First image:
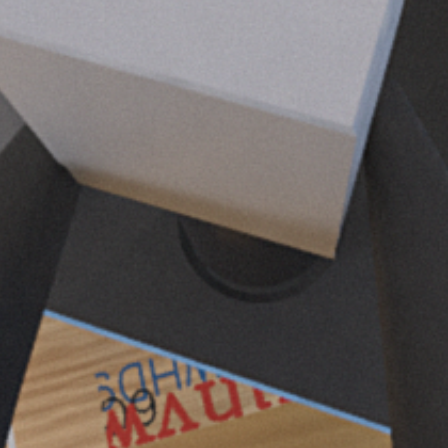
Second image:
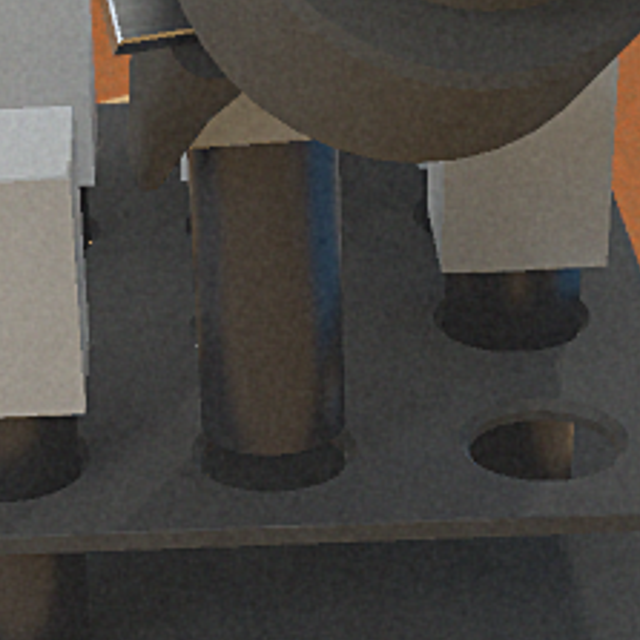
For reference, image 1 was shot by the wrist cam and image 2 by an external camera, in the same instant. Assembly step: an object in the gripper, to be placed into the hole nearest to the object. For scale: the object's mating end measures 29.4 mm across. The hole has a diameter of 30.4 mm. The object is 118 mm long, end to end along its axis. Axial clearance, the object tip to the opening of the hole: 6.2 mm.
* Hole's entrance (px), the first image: (261, 215)
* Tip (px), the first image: (259, 210)
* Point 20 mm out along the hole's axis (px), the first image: (256, 198)
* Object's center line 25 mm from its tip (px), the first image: (255, 177)
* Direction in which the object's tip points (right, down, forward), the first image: [0.00, 0.42, 0.91]
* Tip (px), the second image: (273, 423)
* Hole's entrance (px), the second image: (273, 449)
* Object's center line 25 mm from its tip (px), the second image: (268, 311)
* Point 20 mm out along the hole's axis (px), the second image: (272, 364)
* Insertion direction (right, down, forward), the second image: [0.08, 0.84, 0.53]
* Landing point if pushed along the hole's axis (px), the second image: (273, 449)
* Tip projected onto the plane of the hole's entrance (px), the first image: (261, 215)
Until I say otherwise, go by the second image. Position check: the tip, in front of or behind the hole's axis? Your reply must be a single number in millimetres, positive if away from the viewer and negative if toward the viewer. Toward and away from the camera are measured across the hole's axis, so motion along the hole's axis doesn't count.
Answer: 0
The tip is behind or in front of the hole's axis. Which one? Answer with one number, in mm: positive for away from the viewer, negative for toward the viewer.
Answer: 0
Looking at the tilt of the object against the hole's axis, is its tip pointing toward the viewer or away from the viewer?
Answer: Toward
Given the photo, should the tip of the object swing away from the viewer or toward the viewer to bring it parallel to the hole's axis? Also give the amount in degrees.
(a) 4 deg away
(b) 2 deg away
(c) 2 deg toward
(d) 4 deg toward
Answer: a
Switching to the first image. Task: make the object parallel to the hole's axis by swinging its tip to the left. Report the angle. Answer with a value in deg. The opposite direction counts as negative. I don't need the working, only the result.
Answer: 0
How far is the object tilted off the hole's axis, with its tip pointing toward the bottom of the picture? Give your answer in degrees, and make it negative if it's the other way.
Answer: 4
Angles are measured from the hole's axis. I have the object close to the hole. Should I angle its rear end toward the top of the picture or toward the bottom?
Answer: Bottom
